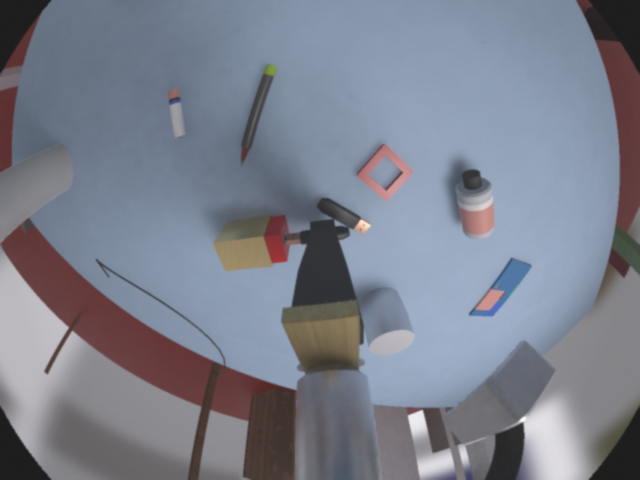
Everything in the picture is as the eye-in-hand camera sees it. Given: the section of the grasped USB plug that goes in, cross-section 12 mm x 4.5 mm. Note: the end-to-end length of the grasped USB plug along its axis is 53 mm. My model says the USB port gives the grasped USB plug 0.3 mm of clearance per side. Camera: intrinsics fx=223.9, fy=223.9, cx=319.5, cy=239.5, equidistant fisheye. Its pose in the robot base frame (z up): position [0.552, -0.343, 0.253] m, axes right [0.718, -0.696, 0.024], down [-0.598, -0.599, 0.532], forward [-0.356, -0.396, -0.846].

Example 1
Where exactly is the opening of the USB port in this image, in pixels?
(285, 238)
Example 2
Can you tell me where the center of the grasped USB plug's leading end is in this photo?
(287, 239)
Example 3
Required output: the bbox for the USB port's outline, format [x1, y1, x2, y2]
[283, 231, 286, 244]
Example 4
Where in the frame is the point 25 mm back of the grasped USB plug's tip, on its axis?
(316, 235)
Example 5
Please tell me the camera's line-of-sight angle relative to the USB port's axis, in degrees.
78°
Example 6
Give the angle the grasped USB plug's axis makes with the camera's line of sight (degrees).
79°
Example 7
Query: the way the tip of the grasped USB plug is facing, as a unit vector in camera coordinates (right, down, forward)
[-0.99, 0.13, 0.05]
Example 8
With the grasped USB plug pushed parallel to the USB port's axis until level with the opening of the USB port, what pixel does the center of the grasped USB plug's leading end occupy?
(284, 239)
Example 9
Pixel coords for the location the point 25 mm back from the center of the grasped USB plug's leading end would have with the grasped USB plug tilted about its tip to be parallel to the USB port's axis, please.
(316, 235)
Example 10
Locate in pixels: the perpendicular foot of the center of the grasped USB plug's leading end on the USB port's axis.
(287, 237)
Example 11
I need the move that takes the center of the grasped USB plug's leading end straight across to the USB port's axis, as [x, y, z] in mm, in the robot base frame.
[0.1, 0.2, -2.4]
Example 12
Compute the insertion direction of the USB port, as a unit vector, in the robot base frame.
[-0.80, 0.59, 0.00]
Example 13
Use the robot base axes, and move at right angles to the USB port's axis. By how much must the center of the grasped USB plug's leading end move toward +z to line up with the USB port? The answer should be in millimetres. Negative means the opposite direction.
-2
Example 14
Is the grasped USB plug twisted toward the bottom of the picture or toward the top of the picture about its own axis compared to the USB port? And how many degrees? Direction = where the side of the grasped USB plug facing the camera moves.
Can't tell exactly from this view: somewhere between 14° up and 20° down. A closer look or another angle would help.
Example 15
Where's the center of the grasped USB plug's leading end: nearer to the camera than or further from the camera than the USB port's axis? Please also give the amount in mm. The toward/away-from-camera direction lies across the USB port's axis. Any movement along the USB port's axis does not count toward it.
Can't tell exactly from this view: somewhere between 13 mm nearer and 5 mm further. I'd look again from closer, or from another side.
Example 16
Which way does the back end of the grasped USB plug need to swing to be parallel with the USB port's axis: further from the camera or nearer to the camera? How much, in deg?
0°
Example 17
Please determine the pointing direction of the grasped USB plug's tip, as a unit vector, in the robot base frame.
[-0.80, 0.59, 0.00]
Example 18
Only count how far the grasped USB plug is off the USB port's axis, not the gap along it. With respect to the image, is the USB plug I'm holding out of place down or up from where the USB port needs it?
down
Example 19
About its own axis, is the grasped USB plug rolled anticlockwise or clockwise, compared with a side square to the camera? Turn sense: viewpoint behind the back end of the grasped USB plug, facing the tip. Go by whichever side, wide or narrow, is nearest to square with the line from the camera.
anticlockwise
